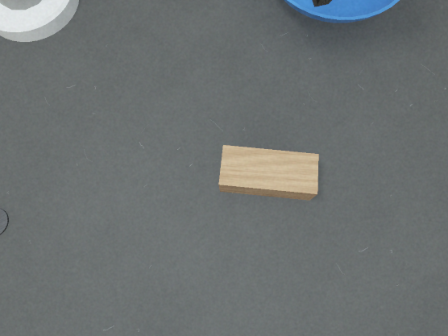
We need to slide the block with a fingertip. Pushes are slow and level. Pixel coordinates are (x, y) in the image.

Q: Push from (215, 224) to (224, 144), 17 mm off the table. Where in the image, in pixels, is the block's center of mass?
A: (267, 173)

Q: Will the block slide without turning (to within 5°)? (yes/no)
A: no
